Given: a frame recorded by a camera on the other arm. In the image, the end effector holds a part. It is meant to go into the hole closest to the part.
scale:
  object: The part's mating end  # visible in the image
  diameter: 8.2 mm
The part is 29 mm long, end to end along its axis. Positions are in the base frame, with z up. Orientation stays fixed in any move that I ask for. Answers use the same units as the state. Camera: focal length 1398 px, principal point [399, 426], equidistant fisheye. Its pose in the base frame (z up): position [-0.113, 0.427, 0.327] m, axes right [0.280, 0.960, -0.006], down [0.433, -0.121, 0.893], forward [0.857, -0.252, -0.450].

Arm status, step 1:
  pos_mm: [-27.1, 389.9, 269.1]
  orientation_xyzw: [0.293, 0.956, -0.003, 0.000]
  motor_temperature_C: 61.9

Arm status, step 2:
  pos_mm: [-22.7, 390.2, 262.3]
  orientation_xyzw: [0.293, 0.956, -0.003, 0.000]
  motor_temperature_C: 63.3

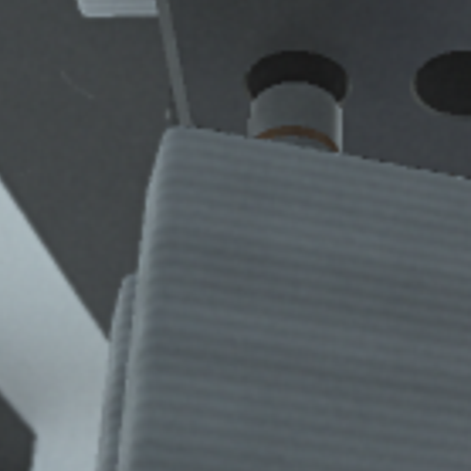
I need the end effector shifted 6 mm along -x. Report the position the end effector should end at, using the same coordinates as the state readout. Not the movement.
[-28.7, 390.2, 262.3]
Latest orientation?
[0.293, 0.956, -0.003, 0.000]
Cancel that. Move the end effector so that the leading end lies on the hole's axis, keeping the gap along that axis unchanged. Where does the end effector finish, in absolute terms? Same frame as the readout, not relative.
[-22.7, 390.2, 262.3]
